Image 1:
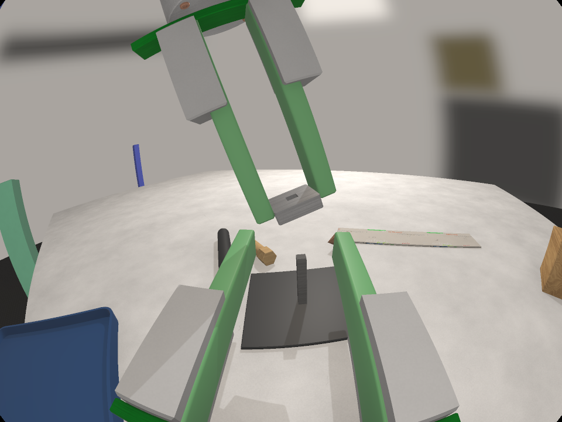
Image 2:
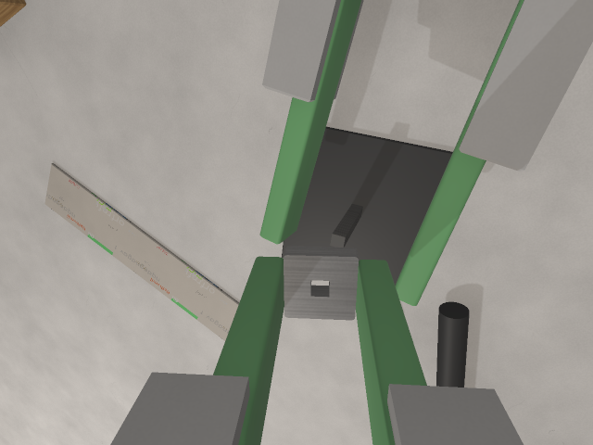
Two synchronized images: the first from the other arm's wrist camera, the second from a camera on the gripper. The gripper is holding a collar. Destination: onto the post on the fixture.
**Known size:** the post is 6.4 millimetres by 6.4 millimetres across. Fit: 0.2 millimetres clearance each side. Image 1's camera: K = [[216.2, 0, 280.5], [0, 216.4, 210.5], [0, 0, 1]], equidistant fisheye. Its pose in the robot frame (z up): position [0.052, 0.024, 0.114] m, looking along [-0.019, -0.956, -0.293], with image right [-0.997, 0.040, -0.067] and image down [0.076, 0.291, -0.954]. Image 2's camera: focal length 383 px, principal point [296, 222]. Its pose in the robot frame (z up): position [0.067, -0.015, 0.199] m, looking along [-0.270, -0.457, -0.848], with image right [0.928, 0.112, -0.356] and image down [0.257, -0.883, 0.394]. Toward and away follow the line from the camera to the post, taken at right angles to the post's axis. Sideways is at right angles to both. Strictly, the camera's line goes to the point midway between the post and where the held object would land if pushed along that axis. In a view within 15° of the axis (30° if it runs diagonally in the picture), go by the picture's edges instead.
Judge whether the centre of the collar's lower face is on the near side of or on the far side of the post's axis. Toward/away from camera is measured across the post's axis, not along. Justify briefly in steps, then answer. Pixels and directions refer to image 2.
Image 2: leading end at [320, 277], post at [337, 241]
Image 1: leading end at [296, 208], post at [301, 256]
Let g be the gap along the axis, d the offset away from image 2's camera, and s the offset to the right in image 2
s ≈ 1.6 mm
In image 2 it looks 15.6 mm out along the axis: 0.51 g + 0.86 d - 0.01 s = 15.6
In image 1 it looks 28.8 mm out along the axis: 0.87 g + 0.48 d + 0.1 s = 28.8
Solving: g = 34.0 mm, d = -2.0 mm
Final answer: Near side
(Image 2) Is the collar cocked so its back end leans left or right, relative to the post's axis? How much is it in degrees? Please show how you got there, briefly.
Leading end at [320, 277]
10 mm back along its center line: [320, 291]
If it were straight, that would be at [312, 291]
The difference has a component of 6.6 px right
At about 2.74 px/mm, that's 6.6 / 2.74 = 2.4 mm
Its back end leans asin(2.4 / 10) = 14° that way, so its leading end points left
Final answer: Right, 14°
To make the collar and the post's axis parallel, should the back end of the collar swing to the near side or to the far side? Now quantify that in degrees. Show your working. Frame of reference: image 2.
Leading end at [320, 277]
10 mm back along its center line: [320, 291]
If it were straight, that would be at [312, 291]
The difference has a component of 3.6 px to the near side
At about 2.13 px/mm, that's 3.6 / 2.13 = 1.7 mm
Its back end leans asin(1.7 / 10) = 10° that way, so its leading end points to the far side
Final answer: Far side, 10°
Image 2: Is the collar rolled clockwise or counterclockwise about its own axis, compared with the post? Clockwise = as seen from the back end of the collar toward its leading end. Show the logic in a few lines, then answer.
Across its leading end, its midline runs from [286, 276] to [355, 278]
Matched to the post, that would run from [286, 272] to [354, 282]
So it's rolled about 8° counterclockwise
Final answer: Counterclockwise
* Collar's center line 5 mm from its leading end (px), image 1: [293, 201]
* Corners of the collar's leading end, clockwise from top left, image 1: [272, 210], [309, 194], [324, 207], [279, 226]
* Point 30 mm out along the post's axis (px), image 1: [299, 214]
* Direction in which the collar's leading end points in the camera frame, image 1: [0.34, 0.86, 0.37]
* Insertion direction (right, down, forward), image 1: [0.07, 0.95, 0.29]
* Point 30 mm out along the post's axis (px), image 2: [317, 273]
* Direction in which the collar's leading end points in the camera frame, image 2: [0.07, -0.37, 0.93]
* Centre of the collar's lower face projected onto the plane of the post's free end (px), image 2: [342, 240]
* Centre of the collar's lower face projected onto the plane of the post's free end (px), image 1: [298, 257]
